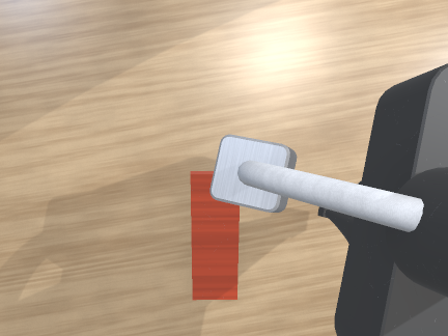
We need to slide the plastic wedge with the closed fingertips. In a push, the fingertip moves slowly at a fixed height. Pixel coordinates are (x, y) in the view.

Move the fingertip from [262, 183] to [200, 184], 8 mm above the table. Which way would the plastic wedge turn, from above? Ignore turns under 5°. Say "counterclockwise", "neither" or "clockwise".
counterclockwise
